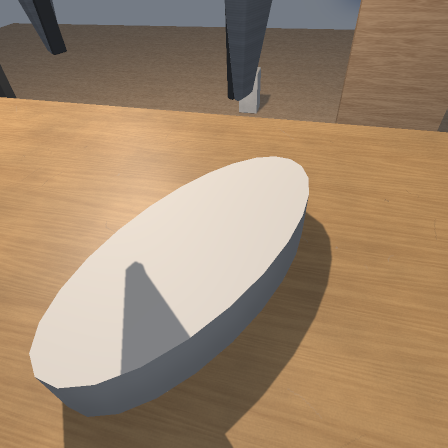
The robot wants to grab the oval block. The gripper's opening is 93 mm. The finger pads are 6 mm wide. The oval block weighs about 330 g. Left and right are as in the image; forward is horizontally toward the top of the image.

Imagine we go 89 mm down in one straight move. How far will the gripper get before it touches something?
About 80 mm
